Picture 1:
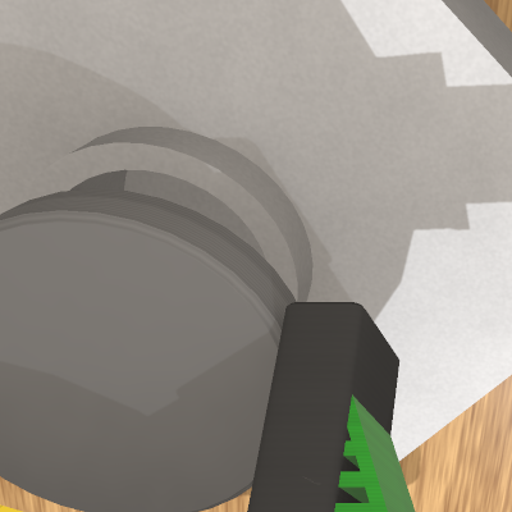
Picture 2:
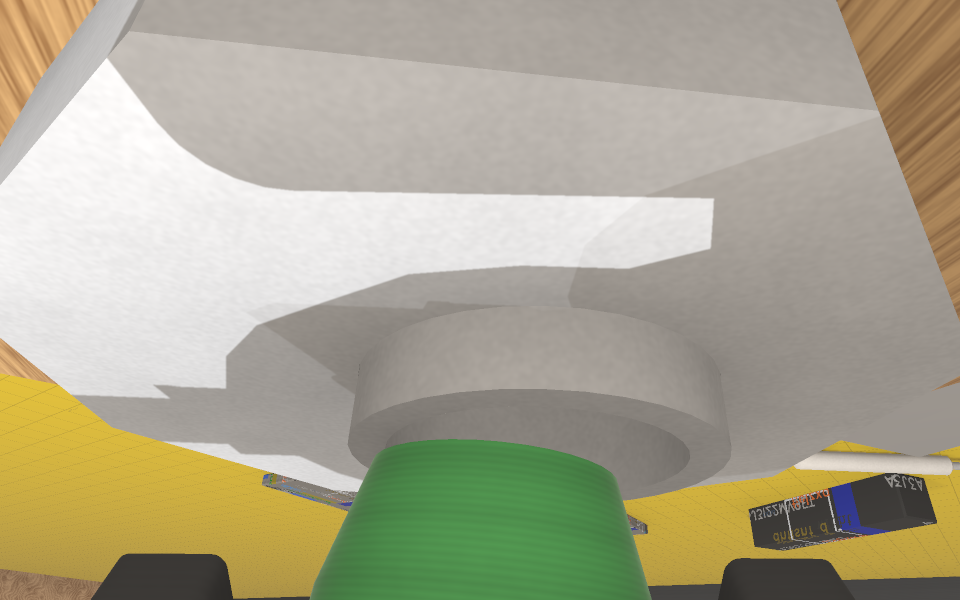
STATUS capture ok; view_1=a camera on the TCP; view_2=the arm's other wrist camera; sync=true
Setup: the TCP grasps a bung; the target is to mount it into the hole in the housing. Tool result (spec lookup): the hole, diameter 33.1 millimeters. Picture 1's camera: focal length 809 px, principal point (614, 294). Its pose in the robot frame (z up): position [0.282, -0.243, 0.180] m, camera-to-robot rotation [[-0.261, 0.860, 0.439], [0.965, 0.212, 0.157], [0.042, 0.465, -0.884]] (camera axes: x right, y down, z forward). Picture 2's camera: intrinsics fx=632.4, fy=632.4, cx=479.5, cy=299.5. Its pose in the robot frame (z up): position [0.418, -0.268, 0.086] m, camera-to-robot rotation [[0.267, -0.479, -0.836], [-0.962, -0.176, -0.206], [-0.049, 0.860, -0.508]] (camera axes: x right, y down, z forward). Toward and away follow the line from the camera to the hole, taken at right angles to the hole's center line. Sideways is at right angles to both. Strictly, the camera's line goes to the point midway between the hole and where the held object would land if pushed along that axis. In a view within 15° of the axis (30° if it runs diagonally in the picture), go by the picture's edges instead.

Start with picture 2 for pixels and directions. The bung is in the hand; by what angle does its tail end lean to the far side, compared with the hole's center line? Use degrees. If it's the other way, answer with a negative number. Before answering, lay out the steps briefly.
Leading end at (493, 477)
10 mm back along its center line: (485, 579)
If it were straight, that would be at (490, 579)
The difference has a component of 0.2 px to the far side
At about 1.37 px/mm, that's 0.2 / 1.37 = 0.1 mm
Its tail end leans asin(0.1 / 10) = 1° that way, so its leading end points to the near side
So: 1
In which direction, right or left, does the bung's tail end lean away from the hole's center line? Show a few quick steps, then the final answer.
Leading end at (493, 477)
10 mm back along its center line: (485, 579)
If it were straight, that would be at (490, 579)
The difference has a component of 4.7 px left
At about 10.2 px/mm, that's 4.7 / 10.2 = 0.5 mm
Its tail end leans asin(0.5 / 10) = 3° that way, so its leading end points right
So: Left
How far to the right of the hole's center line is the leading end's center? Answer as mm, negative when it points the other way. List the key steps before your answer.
Leading end at (493, 477), hole at (534, 461)
Gap along the axis ≈ 2.6 mm
Pushed straight in, it lands at (494, 452)
Its miss has a component of 39.9 px left
Scale that way ≈ 9.14 px/mm
Offset = 39.9 / 9.14 = 4.4 mm
So: -4.4
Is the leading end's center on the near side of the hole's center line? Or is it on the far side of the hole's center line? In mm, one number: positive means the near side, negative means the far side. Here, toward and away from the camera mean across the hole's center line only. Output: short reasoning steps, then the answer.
Picture 2: leading end at (493, 477), hole at (534, 461)
Picture 1: leading end at (186, 294), hole at (160, 272)
Let g be the gap along the axis, d the offset away from picture 2's camera, and s the offset to the right in picture 2
s ≈ -4.4 mm
In picture 2 it looks 1.8 mm out along the axis: 0.96 g + 0.28 d + 0.01 s = 1.8
In picture 1 it looks 4.8 mm across the axis (down is positive): -0.79 d - 0.61 s = 4.8
Solving: g = 2.7 mm, d = -2.7 mm
So: 2.7
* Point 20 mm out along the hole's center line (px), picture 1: (91, 339)
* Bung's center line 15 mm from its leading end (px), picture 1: (144, 343)
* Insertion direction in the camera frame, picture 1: [-0.04, -0.46, 0.88]
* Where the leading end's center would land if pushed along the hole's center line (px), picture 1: (193, 286)
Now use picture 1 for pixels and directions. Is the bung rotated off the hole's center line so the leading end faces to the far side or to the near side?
Far side
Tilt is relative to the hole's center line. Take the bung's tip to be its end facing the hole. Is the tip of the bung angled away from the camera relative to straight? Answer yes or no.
yes
